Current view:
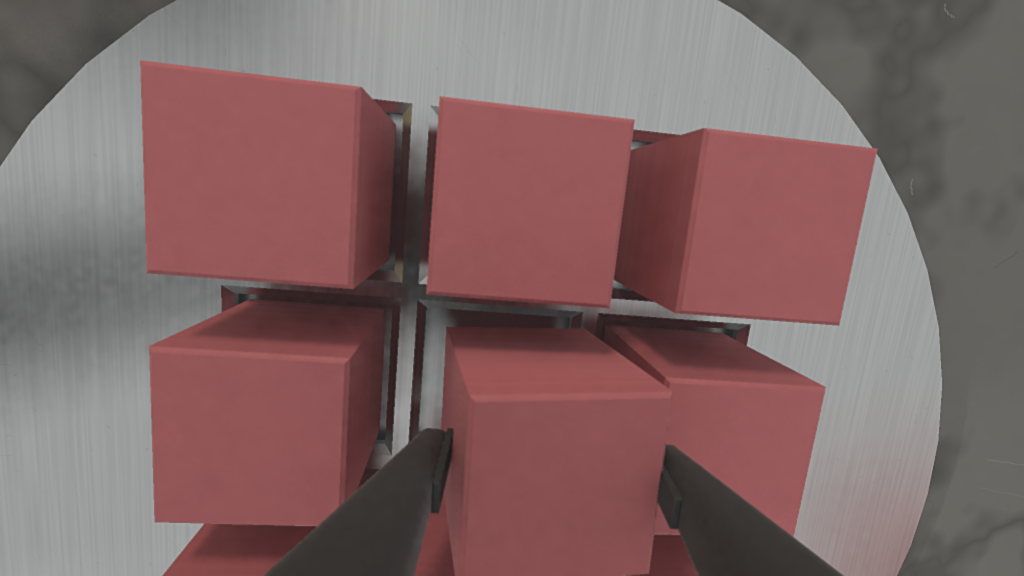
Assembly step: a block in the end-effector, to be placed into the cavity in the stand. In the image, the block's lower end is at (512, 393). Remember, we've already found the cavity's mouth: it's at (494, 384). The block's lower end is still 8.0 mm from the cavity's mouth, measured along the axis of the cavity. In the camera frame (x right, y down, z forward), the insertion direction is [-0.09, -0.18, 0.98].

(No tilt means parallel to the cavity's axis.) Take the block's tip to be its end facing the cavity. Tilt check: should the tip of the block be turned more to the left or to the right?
right
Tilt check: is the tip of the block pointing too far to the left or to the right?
left
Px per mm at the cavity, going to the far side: 4.0
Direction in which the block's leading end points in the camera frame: [-0.21, -0.18, 0.96]
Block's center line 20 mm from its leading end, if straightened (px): (522, 437)
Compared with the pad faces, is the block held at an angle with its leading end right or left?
Left
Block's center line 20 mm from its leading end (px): (535, 436)
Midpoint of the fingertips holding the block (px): (548, 447)
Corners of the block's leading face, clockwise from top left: (449, 329), (580, 330), (568, 452), (442, 457)
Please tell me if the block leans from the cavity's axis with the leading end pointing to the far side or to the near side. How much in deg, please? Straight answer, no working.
1° to the near side
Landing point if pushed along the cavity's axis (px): (508, 380)
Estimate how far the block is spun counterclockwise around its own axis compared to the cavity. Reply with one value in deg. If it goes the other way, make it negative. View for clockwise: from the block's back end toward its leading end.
1
